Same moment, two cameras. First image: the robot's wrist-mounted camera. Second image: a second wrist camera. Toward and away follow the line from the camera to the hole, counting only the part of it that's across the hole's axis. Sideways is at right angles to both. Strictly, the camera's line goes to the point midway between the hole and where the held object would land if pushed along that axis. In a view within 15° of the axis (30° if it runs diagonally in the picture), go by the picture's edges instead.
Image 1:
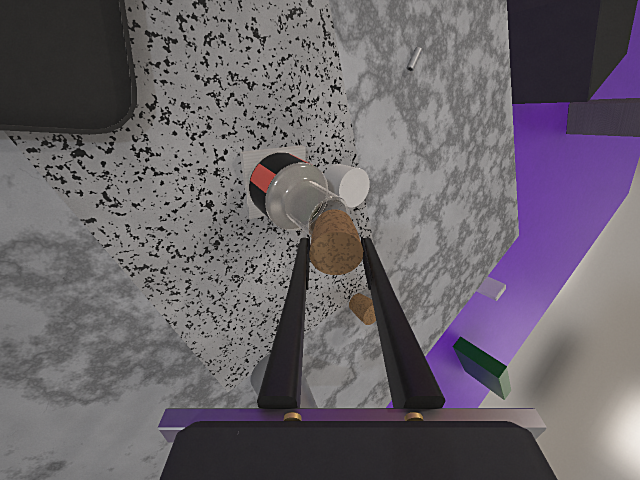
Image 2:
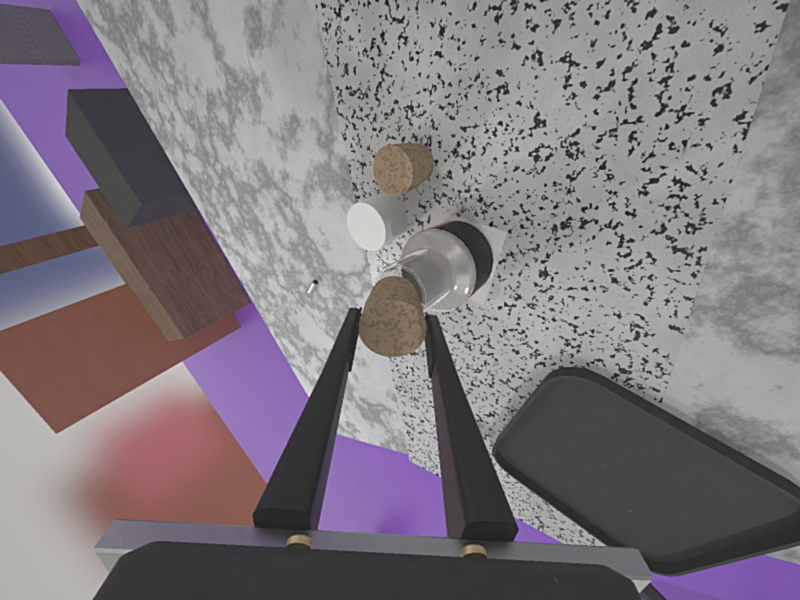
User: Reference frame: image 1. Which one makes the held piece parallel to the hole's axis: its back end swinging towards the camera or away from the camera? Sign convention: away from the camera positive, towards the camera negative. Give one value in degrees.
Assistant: 25

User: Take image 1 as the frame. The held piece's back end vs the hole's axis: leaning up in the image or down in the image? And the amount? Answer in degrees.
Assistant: 23° down
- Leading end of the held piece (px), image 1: (333, 225)
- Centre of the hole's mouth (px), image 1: (329, 219)
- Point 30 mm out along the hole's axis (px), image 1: (357, 240)
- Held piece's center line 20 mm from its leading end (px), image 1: (335, 242)
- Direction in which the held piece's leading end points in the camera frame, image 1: [0.00, -0.56, 0.83]
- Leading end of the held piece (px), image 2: (393, 296)
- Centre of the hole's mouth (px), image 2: (399, 293)
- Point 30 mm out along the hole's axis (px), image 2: (365, 314)
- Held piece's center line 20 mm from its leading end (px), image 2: (393, 316)
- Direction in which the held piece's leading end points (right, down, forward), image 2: [0.00, -0.48, 0.88]
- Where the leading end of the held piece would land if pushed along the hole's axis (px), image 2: (400, 292)
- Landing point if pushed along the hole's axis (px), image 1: (327, 221)

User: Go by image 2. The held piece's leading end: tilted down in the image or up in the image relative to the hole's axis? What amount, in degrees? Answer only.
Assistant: 23° up

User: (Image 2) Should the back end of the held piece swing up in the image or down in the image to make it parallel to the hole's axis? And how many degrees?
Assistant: 23° up
